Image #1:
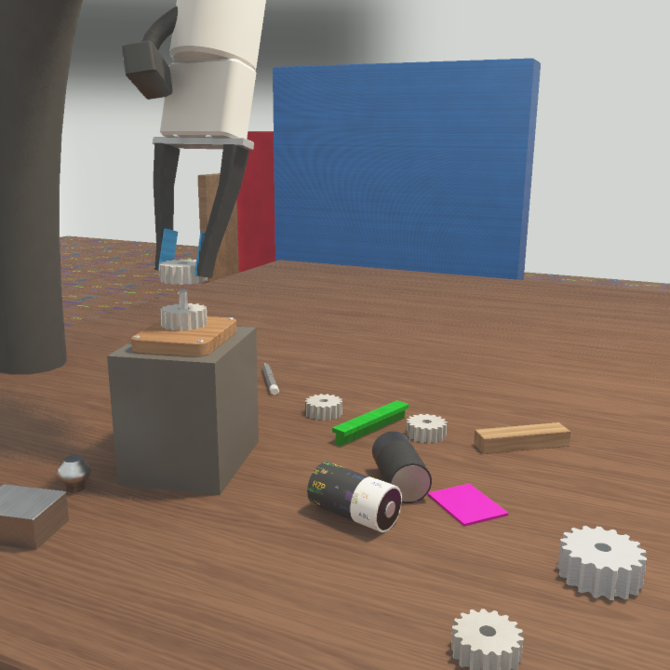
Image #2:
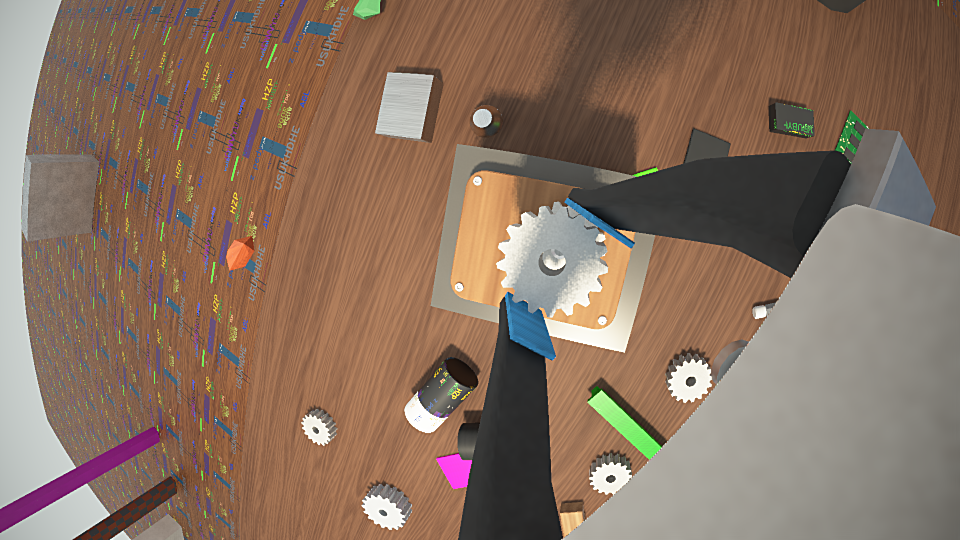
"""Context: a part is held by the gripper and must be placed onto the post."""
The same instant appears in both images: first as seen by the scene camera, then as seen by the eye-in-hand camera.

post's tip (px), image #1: [182, 290]
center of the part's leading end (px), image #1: [183, 280]
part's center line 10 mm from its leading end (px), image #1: [183, 267]
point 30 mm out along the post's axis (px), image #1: [180, 253]
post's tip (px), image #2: [560, 250]
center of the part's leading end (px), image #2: [554, 257]
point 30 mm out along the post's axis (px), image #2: [555, 261]
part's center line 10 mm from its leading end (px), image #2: [552, 261]
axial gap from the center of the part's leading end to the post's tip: 9 mm
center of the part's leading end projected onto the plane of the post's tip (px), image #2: [556, 254]
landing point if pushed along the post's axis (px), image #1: [184, 290]

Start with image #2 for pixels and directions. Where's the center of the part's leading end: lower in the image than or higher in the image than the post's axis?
lower

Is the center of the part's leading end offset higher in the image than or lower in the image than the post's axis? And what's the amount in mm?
lower, 2 mm

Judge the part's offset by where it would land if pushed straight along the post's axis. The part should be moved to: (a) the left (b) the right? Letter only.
b
